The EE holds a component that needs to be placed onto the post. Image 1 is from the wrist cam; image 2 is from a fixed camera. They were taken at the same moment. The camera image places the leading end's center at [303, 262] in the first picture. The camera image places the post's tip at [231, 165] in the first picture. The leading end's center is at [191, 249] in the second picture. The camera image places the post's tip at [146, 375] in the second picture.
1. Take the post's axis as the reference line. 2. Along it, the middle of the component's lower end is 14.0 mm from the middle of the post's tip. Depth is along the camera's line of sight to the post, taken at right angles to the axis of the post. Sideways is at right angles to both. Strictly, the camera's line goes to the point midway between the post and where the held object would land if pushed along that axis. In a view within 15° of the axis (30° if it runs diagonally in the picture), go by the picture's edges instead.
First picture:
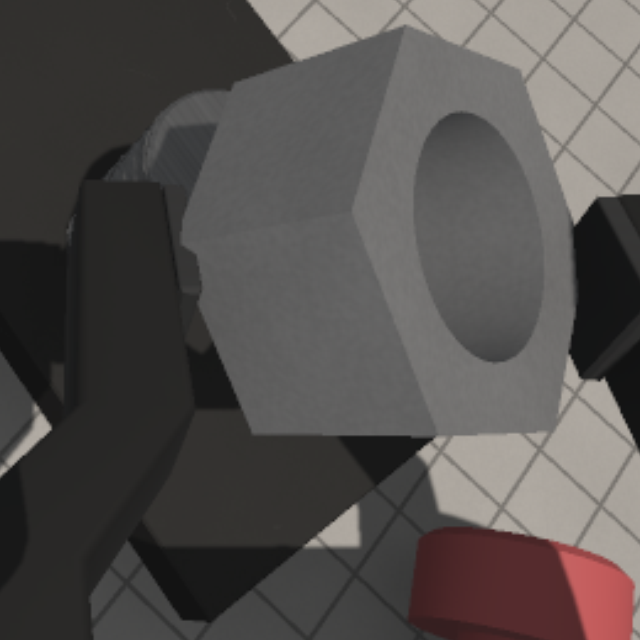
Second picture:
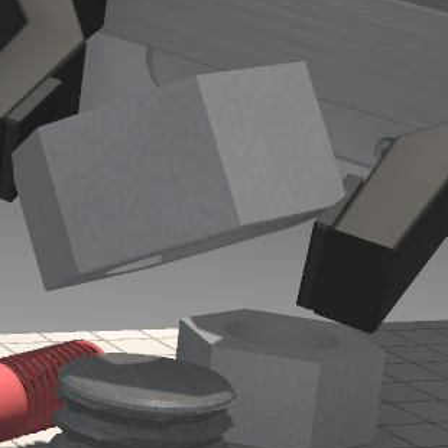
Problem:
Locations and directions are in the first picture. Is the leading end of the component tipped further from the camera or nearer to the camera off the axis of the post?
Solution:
Nearer

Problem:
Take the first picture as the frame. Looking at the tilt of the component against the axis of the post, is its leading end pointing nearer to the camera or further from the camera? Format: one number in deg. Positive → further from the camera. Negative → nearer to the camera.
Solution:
-16.5

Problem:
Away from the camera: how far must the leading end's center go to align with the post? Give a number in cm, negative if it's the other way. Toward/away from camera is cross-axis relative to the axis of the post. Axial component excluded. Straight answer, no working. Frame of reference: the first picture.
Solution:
1.03

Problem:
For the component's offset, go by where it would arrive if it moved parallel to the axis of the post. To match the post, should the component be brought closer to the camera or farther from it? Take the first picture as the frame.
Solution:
Farther

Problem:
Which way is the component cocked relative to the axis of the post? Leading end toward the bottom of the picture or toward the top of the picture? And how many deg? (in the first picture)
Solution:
Up, 20.5 degrees

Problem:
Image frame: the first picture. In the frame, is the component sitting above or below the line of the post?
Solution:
Below

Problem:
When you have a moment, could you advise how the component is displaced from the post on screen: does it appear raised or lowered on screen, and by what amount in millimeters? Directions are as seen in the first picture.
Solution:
Lowered, 14.8 mm
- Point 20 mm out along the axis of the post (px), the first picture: [309, 96]
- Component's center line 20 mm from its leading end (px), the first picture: [479, 236]
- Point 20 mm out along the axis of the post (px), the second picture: [161, 227]
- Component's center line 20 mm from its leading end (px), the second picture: [151, 113]
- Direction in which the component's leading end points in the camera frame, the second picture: [0.26, 0.96, -0.13]
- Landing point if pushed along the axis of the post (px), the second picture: [181, 346]
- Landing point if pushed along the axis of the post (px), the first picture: [247, 295]

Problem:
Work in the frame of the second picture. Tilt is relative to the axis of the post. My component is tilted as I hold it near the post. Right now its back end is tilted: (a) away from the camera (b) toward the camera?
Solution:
a

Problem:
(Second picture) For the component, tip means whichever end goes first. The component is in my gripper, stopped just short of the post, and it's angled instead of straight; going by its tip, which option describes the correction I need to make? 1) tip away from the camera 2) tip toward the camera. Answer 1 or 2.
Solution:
1
